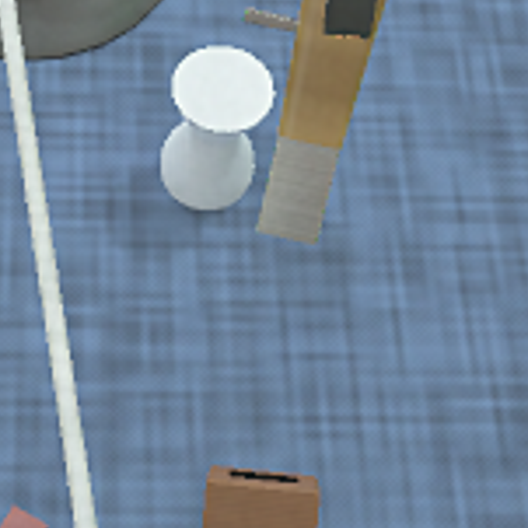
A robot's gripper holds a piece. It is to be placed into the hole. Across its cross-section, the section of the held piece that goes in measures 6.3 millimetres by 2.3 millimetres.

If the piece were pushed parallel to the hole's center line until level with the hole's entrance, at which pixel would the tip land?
(265, 474)
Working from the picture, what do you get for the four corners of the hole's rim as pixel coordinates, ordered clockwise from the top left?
(229, 470), (298, 477), (299, 483), (228, 476)
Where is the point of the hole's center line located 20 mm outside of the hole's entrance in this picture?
(280, 284)
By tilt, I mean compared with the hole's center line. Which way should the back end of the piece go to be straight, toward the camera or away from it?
Away from the camera, by 12.7°.
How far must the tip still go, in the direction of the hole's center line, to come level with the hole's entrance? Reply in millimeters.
24.9 mm
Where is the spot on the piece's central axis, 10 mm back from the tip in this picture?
(309, 142)
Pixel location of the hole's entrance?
(263, 476)
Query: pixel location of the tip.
(286, 236)
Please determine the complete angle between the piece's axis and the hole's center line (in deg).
15.1 degrees
